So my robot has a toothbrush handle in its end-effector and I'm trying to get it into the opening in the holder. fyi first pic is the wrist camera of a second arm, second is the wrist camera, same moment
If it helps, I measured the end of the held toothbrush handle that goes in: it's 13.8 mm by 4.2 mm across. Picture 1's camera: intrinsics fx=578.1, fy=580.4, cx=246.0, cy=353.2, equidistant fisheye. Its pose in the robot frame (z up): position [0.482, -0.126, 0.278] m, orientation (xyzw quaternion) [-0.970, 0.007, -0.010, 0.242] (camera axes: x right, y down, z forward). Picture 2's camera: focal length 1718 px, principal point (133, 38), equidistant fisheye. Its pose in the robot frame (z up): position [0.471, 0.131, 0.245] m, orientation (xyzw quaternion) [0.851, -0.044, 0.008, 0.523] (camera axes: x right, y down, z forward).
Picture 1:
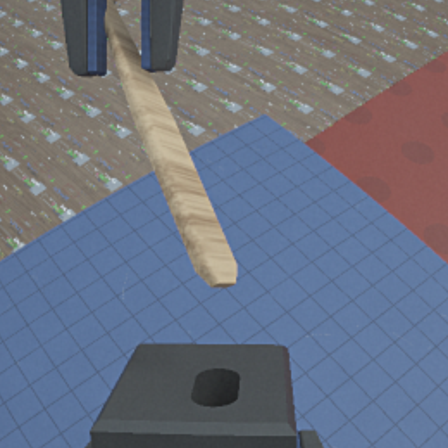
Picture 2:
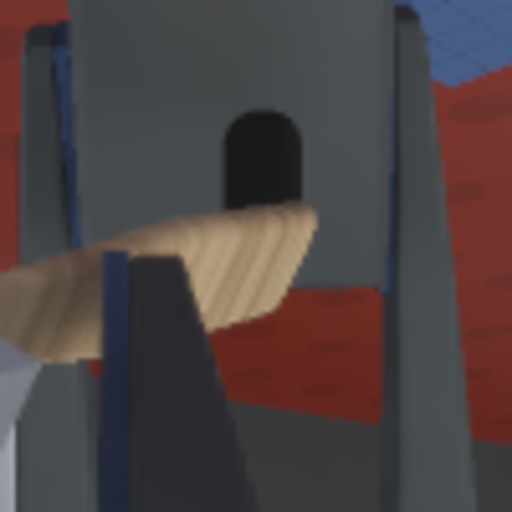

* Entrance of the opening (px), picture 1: (216, 386)
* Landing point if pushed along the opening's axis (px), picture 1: (225, 383)
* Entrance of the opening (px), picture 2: (262, 178)
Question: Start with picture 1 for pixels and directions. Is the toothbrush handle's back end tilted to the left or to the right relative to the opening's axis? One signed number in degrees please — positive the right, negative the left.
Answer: -21
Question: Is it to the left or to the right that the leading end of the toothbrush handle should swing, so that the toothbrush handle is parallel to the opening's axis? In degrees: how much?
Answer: Left, 21 degrees
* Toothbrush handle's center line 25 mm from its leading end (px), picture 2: (213, 272)
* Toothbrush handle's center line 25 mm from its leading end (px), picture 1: (180, 182)
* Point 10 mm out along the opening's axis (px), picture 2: (268, 216)
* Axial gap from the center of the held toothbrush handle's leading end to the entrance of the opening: 22.2 mm
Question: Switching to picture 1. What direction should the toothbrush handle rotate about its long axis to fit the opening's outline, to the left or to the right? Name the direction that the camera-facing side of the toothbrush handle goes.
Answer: Right
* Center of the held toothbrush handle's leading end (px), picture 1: (224, 285)
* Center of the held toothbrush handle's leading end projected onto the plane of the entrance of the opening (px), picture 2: (277, 167)
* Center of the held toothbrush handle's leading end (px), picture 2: (292, 255)
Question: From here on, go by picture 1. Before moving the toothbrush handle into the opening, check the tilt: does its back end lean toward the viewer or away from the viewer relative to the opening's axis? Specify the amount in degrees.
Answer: Away, 28 degrees
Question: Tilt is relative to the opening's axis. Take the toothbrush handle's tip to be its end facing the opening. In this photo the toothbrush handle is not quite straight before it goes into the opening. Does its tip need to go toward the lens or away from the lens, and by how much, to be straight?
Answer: Away from the lens, 28°
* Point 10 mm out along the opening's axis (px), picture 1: (215, 343)
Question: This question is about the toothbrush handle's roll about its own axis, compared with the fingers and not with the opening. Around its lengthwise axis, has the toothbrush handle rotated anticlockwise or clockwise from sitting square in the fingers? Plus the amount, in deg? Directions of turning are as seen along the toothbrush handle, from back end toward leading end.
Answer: Clockwise, 28 degrees
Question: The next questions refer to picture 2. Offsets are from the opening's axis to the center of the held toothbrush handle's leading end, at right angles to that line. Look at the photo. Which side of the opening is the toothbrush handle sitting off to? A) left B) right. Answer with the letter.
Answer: B
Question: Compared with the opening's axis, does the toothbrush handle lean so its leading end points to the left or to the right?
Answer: Right
